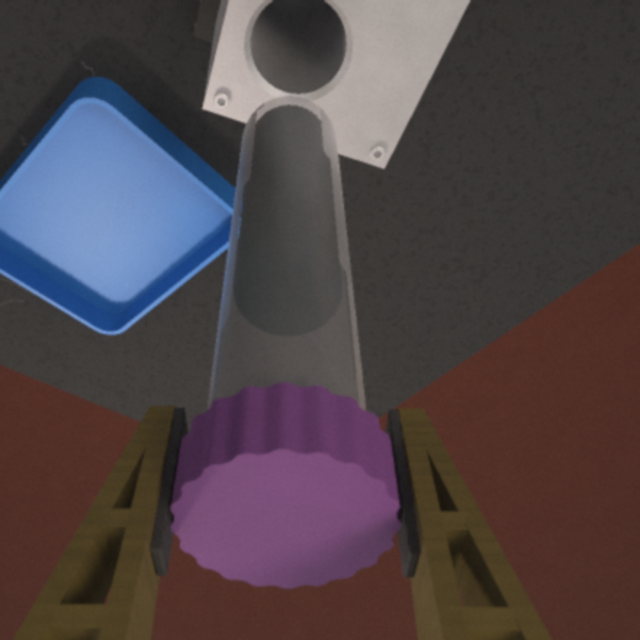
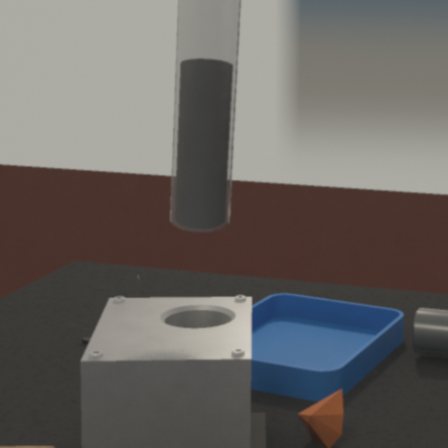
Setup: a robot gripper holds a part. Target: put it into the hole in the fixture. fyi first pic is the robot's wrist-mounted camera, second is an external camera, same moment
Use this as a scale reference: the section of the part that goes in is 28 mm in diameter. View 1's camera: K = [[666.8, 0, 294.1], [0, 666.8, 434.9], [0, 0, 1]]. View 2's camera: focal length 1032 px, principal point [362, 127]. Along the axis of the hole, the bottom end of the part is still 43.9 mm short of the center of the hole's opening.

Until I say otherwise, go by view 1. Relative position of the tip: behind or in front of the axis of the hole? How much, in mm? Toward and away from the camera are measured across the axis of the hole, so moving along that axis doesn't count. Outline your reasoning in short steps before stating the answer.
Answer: View 1: tip at [289, 144], hole at [298, 49]
View 2: tip at [199, 222], hole at [198, 316]
Let g be the gap along the axis, d the offset away from view 1's camera, and s the offset to the right in view 1
s ≈ -2.6 mm
In view 1 it looks 24.4 mm out along the axis: 0.42 g + 0.91 d + 0.01 s = 24.4
In view 2 it looks 44.0 mm out along the axis: 0.95 g + 0.3 d - 0.09 s = 44.0
Solving: g = 44.0 mm, d = 6.5 mm
=> Behind, 6.5 mm
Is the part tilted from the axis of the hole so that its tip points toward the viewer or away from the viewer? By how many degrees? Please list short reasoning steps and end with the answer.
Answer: If it were straight, the part would be seen about 31° from end-on
It's seen about 22° from end-on
Its back end leans 31 - 22 = 9° toward the viewer, so its tip points away from the viewer
=> Away, 9°
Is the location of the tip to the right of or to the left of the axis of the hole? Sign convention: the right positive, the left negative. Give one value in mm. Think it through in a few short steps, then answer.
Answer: Tip at [289, 144], hole at [298, 49]
Gap along the axis ≈ 43.9 mm
Pushed straight in, it lands at [290, 70]
Its miss has a component of 8.0 px to the left
Scale that way ≈ 3.02 px/mm
Offset = 8.0 / 3.02 = 2.6 mm
=> -2.6
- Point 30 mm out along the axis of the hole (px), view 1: [298, 97]
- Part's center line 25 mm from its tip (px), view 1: [289, 182]
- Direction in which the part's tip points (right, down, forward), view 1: [0.00, -0.72, 0.69]
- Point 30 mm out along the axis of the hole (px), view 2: [198, 254]
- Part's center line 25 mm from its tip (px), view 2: [202, 172]
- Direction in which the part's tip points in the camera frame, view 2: [-0.08, 0.96, 0.27]
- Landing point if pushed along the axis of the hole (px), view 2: [199, 311]
